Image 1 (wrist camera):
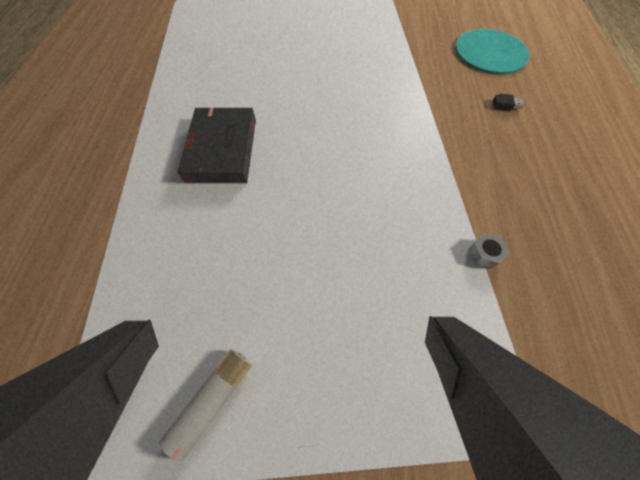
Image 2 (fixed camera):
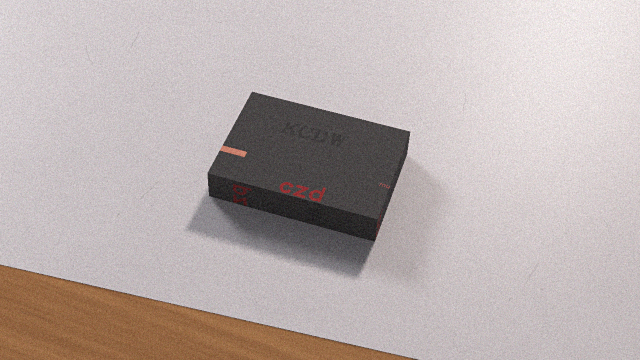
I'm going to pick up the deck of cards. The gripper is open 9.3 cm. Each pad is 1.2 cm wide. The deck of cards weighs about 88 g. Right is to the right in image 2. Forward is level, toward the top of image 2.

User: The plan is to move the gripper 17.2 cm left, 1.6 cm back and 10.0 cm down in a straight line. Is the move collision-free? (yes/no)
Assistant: yes
